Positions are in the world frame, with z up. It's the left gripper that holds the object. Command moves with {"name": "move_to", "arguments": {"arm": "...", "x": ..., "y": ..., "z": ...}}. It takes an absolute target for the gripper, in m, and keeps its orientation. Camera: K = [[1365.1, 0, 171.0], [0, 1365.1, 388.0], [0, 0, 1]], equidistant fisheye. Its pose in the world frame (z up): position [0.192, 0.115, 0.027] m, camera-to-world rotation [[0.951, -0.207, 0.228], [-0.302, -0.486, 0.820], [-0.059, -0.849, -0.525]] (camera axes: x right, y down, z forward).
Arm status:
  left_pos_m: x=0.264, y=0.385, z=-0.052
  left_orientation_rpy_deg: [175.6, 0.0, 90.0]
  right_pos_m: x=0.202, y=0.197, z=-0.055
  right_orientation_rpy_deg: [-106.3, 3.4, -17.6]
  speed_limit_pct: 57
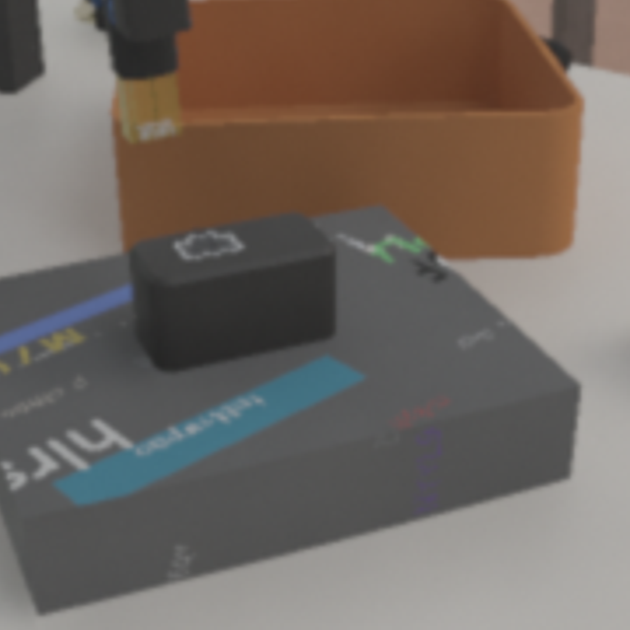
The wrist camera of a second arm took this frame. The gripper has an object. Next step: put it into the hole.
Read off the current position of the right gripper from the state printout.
x=0.202, y=0.197, z=-0.055
